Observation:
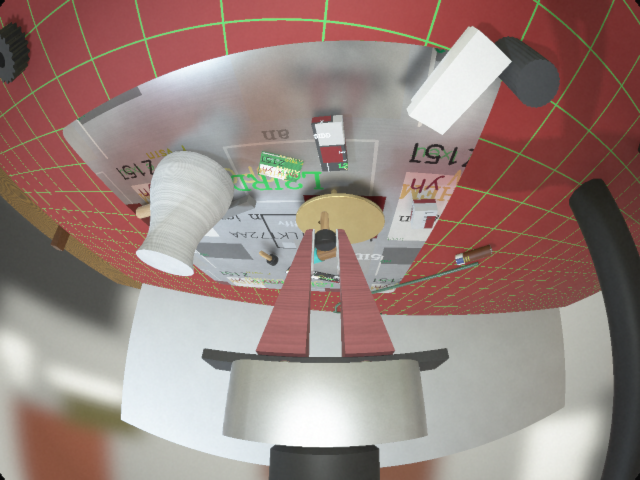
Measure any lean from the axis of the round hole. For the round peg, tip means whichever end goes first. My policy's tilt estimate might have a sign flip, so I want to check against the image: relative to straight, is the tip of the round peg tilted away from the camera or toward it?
The tip is tilted away from the camera.
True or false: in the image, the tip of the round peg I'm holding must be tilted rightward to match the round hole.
True
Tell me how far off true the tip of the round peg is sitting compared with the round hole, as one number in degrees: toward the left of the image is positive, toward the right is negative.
5°
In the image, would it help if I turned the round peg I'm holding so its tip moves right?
Yes
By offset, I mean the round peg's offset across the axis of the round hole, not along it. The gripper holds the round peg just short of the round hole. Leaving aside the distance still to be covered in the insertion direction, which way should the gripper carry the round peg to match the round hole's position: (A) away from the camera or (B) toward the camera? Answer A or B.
A
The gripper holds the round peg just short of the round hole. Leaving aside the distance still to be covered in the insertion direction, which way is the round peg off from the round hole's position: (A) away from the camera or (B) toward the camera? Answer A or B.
B
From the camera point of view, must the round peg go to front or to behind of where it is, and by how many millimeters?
To behind, 41.5 mm
